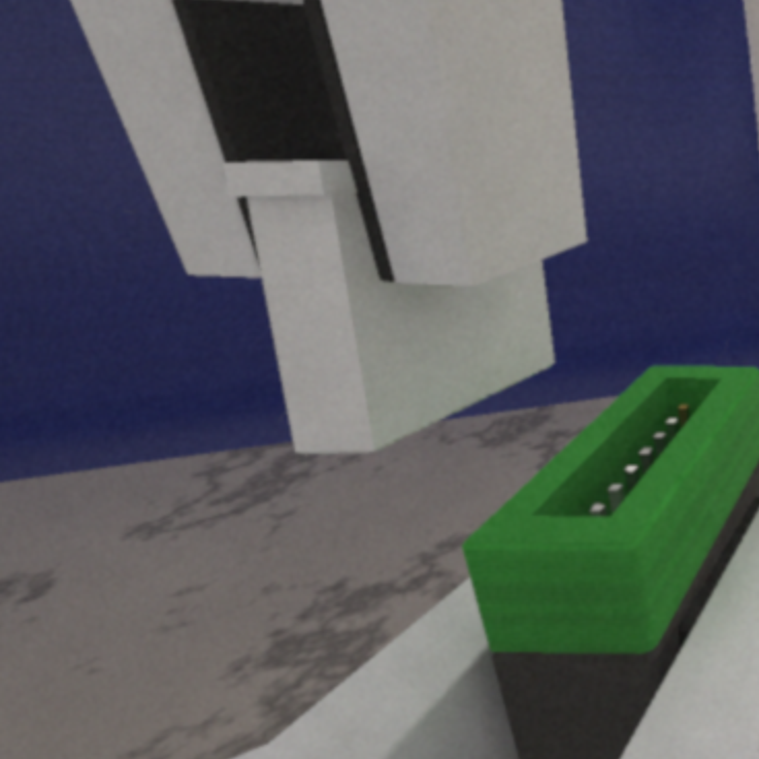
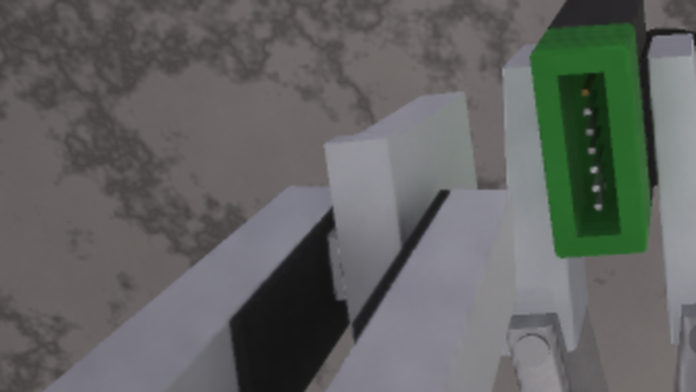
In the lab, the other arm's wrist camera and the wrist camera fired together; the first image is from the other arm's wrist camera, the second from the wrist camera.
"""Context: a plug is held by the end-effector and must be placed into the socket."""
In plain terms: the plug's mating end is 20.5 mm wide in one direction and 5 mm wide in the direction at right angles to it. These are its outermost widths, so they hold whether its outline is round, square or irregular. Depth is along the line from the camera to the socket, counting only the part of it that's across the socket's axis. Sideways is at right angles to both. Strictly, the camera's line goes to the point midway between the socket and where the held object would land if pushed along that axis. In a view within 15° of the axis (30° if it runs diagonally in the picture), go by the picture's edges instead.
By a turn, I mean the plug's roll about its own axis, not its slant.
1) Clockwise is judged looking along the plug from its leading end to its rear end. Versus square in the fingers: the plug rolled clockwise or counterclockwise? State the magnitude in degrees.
clockwise, 7 degrees

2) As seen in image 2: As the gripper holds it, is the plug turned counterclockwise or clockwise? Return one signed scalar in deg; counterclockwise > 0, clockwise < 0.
7

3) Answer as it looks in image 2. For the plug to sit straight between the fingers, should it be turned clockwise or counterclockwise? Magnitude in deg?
clockwise, 7 degrees

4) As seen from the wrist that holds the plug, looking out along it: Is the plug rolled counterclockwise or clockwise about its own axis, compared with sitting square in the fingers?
counterclockwise
